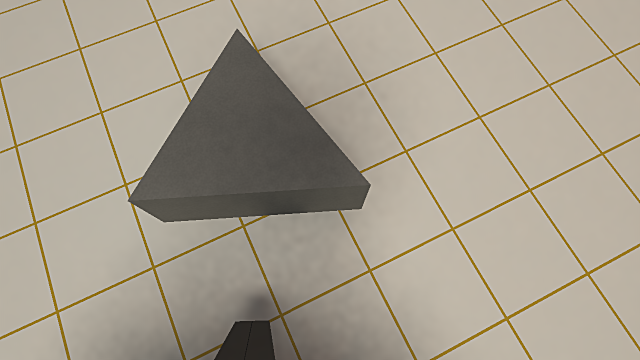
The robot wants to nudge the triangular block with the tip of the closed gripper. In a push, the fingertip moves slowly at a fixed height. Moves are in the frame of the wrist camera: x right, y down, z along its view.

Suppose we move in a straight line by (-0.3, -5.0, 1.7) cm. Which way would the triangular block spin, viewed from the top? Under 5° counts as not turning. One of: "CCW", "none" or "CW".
none

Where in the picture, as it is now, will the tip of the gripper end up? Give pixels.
(254, 171)

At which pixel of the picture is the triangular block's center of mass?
(252, 150)
